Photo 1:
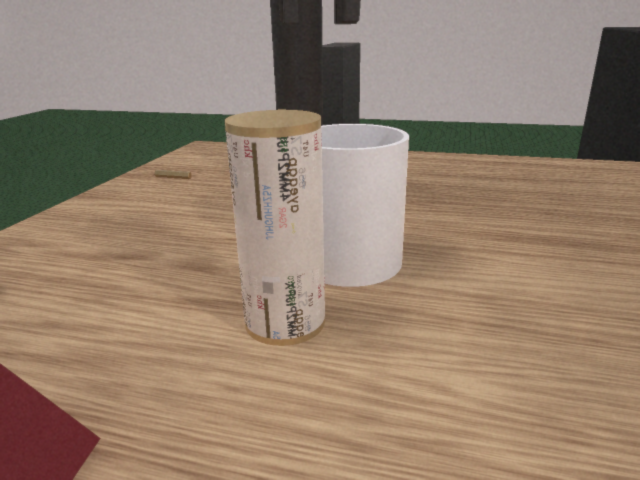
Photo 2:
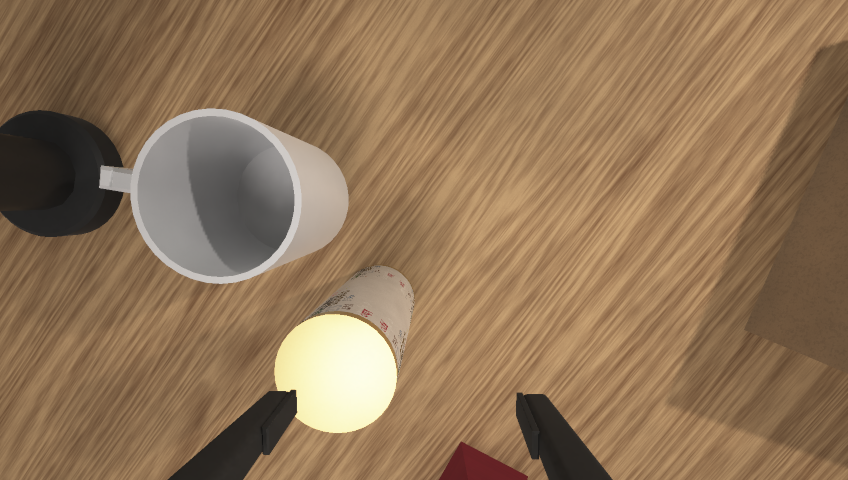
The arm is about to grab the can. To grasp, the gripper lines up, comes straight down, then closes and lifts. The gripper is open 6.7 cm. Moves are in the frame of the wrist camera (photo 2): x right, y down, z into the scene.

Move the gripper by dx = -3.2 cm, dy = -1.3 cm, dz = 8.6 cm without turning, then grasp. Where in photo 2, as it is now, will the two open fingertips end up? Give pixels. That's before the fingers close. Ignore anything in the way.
(286, 310) and (415, 311)

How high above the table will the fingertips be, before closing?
9.6 cm

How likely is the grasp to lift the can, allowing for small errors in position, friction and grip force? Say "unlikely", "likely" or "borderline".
borderline

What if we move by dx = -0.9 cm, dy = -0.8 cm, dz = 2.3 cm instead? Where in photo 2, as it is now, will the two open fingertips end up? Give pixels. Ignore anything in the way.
(291, 355) and (476, 357)

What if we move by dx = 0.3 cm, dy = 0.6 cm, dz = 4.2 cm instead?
(337, 374) and (500, 375)
